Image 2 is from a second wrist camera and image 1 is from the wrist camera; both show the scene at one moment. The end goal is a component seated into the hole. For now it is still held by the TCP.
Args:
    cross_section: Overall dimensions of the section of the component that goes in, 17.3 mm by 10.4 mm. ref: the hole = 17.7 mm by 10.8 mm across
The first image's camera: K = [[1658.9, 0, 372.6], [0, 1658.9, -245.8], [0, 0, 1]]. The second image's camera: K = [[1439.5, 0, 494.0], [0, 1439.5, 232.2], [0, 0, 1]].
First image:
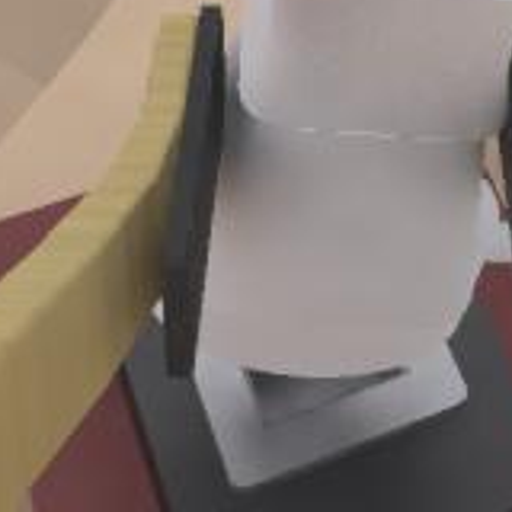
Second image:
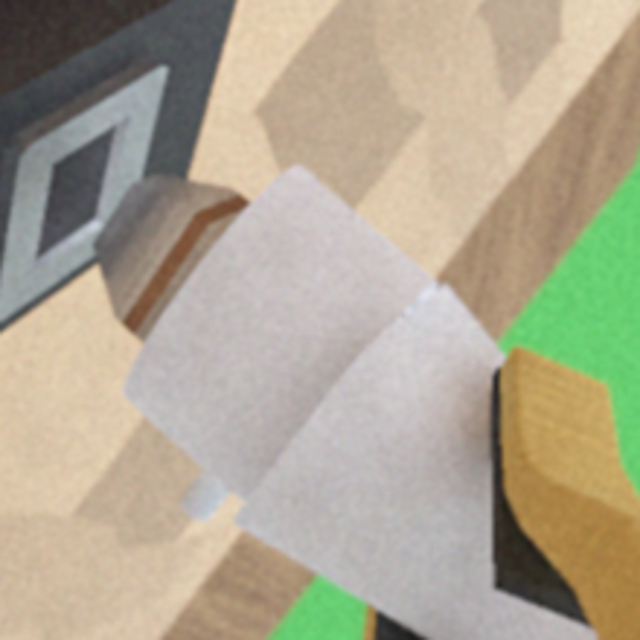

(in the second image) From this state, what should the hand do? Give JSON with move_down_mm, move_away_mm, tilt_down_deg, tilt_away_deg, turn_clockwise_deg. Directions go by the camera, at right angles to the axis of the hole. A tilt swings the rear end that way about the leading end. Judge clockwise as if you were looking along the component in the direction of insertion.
{"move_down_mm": 1.9, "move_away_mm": 4.1, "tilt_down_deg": -4, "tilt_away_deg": -5, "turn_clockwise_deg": -22}
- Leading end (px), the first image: (290, 349)
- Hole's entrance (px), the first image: (319, 354)
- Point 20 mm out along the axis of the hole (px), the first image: (327, 278)
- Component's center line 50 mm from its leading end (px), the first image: (354, 112)
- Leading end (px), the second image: (125, 209)
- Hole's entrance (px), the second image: (80, 195)
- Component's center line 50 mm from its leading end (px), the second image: (451, 494)
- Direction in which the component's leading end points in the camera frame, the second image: [-0.76, -0.64, 0.10]
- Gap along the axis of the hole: 7 mm
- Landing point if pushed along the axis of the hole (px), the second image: (79, 174)
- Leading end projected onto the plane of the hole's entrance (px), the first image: (288, 374)
